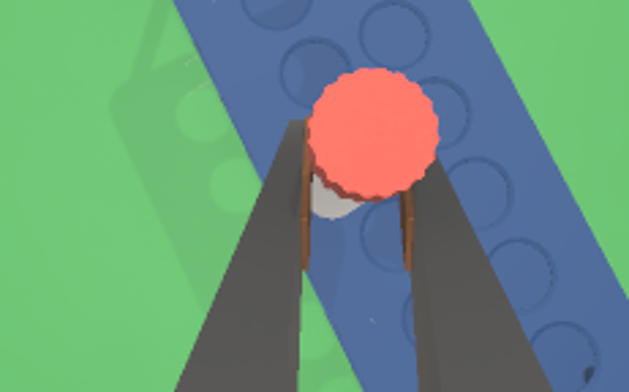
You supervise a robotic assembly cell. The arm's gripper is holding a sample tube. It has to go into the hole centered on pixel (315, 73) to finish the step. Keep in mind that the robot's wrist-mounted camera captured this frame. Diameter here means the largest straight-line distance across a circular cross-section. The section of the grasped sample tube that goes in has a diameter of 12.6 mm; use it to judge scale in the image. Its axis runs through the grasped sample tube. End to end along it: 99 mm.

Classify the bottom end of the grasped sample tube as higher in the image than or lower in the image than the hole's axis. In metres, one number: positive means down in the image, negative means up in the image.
0.0274
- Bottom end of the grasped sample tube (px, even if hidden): (331, 189)
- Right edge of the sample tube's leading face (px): (357, 189)
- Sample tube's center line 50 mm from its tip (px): (346, 168)
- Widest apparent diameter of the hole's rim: 65 px
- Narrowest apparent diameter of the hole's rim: 63 px
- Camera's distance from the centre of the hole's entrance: 23.6 cm
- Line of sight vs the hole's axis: 11 deg
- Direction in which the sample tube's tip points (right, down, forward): [-0.06, 0.18, 0.98]
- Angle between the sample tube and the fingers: 42 deg
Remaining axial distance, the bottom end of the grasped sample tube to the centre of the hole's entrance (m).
Unclear from nearly end-on: roughly 0.0000 to 0.0160 m. A side view would settle it.
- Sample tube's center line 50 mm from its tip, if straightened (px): (346, 168)
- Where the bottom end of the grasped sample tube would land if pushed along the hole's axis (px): (328, 192)
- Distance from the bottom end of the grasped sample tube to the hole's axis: 0.0276 m
